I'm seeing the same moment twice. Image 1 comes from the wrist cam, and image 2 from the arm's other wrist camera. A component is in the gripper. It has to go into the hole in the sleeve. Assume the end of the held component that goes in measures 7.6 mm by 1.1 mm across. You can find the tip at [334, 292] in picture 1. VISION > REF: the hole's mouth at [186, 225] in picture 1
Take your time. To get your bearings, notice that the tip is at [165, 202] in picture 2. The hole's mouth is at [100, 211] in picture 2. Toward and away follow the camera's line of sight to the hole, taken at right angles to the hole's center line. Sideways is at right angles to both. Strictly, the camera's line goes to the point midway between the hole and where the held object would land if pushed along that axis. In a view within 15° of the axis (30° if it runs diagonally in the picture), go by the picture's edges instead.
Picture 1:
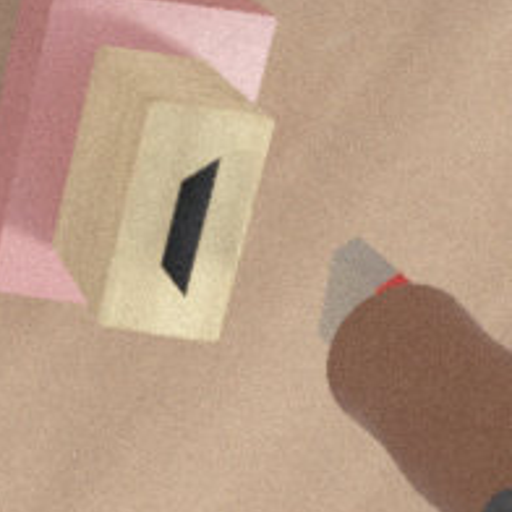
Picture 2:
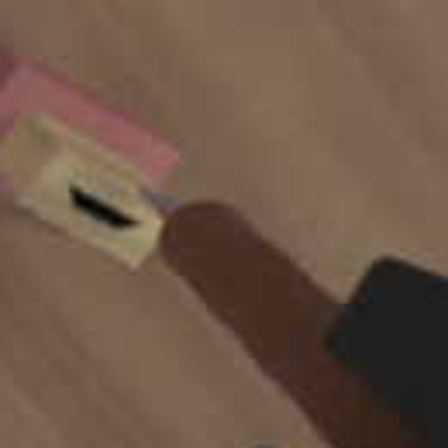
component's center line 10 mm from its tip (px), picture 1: [422, 378]
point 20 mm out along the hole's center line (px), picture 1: [314, 378]
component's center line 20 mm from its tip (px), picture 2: [280, 316]
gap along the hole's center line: 7.6 mm
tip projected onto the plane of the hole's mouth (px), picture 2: [136, 166]
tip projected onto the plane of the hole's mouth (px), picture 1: [284, 240]
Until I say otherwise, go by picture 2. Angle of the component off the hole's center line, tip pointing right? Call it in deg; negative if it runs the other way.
-3.3
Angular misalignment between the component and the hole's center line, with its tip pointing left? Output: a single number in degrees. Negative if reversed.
3.3
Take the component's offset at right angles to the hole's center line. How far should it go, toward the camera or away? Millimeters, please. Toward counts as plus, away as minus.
-2.3 mm
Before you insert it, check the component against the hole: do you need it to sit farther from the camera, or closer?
Farther
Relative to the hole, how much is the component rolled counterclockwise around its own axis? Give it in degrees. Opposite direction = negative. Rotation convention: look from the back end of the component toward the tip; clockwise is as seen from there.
4.7
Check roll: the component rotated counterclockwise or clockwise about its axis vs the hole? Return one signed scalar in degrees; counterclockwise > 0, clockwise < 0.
4.7
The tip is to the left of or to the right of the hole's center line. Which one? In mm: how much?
5.7 mm right
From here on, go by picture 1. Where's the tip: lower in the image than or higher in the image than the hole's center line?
lower
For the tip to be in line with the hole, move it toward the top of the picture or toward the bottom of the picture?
up
